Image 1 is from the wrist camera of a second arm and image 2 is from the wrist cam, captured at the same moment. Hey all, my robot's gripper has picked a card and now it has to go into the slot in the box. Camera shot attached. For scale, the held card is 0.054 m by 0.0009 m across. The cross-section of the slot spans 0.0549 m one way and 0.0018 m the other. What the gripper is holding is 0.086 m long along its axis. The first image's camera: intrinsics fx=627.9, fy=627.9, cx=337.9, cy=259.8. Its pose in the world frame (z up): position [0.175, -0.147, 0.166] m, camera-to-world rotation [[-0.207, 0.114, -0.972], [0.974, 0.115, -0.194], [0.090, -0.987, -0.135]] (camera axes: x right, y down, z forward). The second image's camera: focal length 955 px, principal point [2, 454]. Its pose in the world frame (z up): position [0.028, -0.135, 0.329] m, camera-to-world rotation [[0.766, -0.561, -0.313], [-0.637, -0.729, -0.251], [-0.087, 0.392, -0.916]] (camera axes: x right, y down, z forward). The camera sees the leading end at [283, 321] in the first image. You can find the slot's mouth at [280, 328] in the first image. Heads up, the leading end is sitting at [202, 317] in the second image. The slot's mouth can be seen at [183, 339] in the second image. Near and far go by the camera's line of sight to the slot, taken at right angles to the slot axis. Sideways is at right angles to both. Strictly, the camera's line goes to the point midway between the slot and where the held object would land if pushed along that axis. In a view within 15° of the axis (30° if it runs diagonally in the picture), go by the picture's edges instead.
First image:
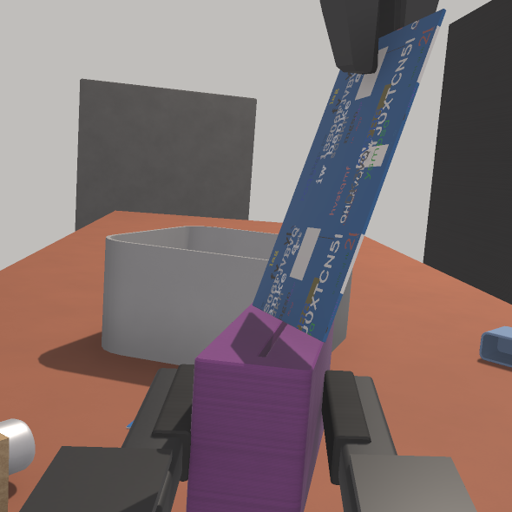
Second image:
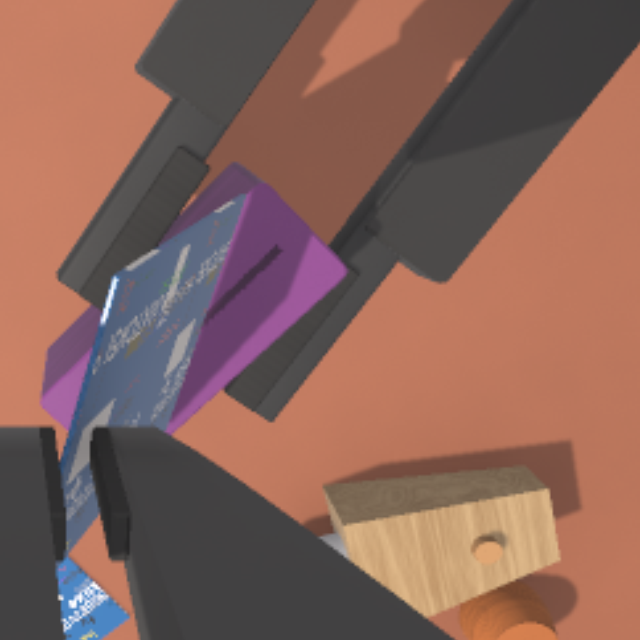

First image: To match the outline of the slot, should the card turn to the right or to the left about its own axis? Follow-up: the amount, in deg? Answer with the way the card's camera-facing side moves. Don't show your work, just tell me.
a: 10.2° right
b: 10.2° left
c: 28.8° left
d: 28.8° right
c

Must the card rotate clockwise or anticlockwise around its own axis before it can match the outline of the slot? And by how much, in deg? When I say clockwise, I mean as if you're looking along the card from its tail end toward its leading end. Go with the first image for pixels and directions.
28.8° clockwise

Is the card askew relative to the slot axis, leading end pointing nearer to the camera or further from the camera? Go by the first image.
nearer

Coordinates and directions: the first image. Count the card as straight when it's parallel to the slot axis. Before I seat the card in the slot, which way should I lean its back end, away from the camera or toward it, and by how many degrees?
Toward the camera, by 10.9 degrees.

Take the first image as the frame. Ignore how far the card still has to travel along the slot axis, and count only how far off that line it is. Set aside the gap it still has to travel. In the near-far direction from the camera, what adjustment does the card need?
Move it farther from the camera.

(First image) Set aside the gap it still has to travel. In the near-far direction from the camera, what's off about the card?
It's too near the camera.

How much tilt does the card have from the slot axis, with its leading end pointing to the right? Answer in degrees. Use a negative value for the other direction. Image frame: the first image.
-15.9

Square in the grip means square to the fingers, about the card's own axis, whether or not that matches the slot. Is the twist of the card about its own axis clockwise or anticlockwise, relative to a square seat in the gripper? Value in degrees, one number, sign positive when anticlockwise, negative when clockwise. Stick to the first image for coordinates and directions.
-13.9

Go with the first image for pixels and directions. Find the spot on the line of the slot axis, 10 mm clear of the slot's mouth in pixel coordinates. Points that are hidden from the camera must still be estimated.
[282, 294]

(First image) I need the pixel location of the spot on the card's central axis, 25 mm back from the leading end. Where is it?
[315, 236]

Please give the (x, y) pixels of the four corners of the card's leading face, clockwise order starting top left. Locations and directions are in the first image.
[253, 306], [255, 306], [322, 341], [319, 340]

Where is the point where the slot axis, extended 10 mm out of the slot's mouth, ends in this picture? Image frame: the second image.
[188, 352]

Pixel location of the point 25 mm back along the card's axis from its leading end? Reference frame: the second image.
[173, 347]

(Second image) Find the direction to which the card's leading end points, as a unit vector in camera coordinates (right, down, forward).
[0.40, -0.35, 0.84]

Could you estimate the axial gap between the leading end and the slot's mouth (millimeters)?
3.8

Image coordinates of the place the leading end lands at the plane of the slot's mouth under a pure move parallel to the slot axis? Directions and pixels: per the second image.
[200, 313]

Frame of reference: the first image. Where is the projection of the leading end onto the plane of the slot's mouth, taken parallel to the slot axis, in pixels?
[282, 335]
